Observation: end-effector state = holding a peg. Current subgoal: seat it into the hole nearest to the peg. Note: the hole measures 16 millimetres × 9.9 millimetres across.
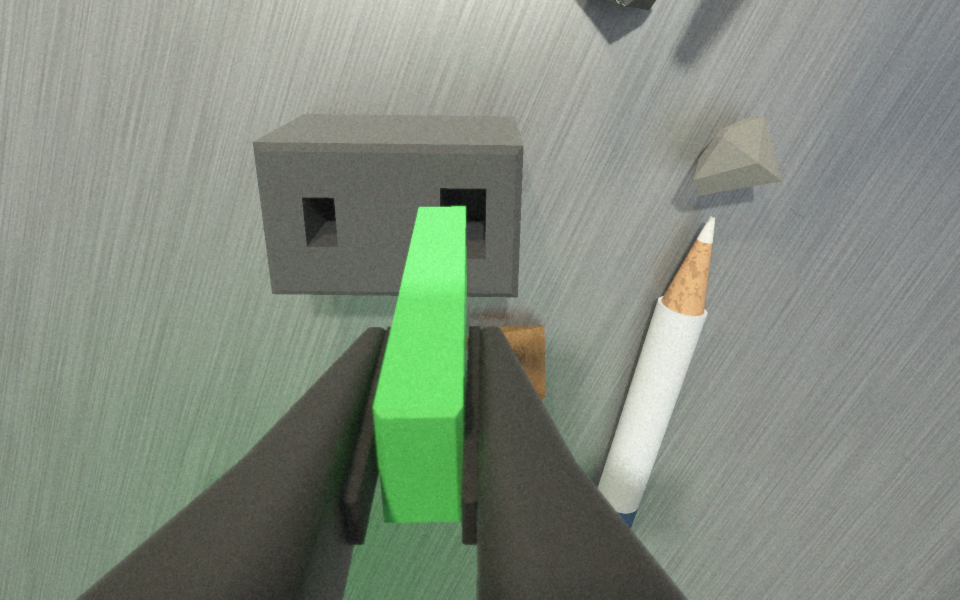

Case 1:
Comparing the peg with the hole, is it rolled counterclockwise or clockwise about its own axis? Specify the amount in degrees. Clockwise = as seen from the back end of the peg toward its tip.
Counterclockwise, 1.1°
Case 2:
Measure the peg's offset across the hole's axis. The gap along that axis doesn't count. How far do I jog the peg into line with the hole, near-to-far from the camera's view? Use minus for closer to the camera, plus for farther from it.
+2 mm
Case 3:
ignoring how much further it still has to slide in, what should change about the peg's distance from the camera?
make it farther
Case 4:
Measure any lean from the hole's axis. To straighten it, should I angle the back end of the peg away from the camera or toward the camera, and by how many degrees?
Toward the camera, 1.6 degrees
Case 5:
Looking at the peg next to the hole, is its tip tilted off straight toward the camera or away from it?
Its tip is tilted off toward the camera.
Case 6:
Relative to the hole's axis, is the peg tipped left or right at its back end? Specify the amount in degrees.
Right, 1.6°
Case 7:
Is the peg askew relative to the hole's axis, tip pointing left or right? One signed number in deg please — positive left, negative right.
1.6
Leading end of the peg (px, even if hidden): (443, 242)
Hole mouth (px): (463, 224)
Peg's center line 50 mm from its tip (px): (429, 387)
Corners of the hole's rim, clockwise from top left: (439, 188), (486, 188), (485, 259), (440, 258)
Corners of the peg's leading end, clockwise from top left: (423, 209), (461, 209), (463, 274), (426, 274)
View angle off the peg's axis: 20.6°
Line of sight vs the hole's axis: 17.2°
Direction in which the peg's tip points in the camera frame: [-0.02, -0.43, 0.90]
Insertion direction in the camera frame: [0.01, -0.40, 0.92]
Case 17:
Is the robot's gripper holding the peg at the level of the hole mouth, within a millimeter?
No
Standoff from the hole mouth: 19 mm
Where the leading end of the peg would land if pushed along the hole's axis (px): (448, 215)
